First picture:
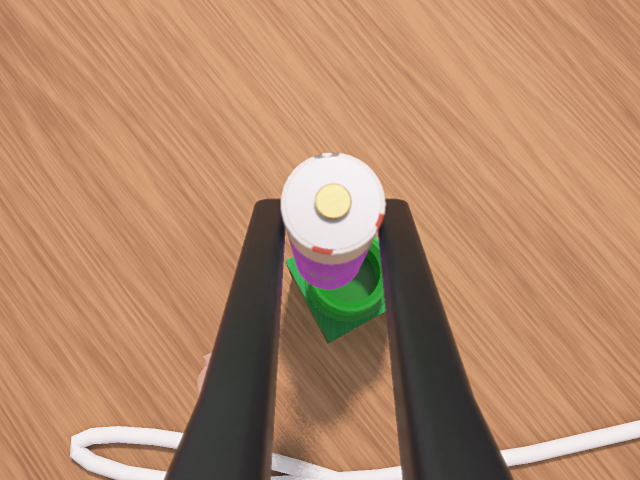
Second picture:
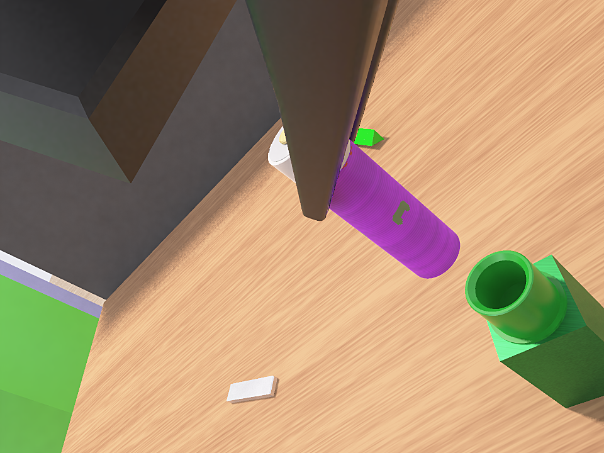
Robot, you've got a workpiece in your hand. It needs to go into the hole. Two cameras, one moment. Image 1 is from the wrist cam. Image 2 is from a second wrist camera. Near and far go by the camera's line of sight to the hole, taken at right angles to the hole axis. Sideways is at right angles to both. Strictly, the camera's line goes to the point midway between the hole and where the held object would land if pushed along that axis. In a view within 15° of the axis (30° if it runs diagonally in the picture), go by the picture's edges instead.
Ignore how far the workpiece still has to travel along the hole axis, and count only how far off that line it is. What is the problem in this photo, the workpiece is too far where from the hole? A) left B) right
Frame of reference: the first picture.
A

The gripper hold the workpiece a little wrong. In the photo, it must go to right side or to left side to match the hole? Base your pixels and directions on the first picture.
Right side

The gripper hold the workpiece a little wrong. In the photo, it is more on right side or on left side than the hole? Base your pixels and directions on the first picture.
Left side
